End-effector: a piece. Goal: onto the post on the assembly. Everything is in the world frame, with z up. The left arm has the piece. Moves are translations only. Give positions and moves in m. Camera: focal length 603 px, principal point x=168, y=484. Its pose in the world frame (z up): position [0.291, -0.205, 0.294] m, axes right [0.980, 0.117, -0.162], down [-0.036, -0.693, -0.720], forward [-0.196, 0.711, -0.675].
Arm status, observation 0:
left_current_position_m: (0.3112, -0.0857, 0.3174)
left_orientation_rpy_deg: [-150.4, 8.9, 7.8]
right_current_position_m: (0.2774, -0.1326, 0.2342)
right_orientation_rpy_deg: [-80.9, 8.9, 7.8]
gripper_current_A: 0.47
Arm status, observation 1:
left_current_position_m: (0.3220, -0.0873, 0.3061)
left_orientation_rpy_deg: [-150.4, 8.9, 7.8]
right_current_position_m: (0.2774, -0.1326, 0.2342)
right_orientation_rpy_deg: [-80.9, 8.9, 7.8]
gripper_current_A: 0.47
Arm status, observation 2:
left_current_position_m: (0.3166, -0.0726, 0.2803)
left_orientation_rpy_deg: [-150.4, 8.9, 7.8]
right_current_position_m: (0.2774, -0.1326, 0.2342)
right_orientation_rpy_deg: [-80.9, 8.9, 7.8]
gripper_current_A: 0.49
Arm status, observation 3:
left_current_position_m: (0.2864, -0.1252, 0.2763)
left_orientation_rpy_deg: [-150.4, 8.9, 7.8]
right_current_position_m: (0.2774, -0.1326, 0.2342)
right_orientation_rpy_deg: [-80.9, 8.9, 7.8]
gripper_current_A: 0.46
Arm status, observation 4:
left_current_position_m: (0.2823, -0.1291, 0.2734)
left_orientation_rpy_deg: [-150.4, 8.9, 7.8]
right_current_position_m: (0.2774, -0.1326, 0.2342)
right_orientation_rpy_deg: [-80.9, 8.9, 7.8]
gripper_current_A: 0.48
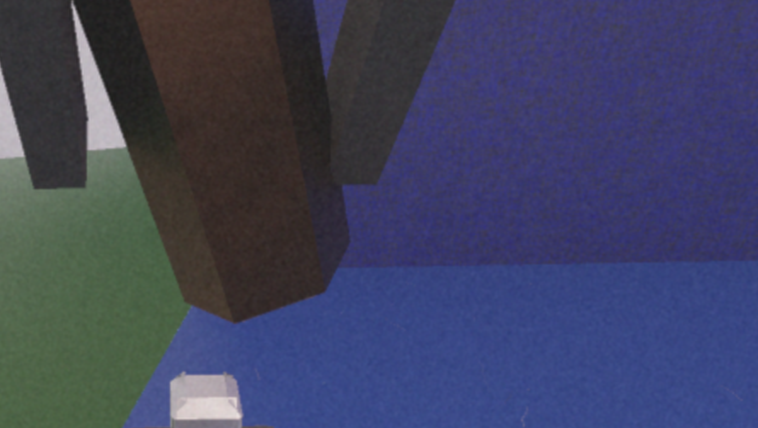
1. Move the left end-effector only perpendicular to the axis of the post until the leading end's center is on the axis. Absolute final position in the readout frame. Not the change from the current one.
(0.2757, -0.1334, 0.2745)

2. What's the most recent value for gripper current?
0.48 A
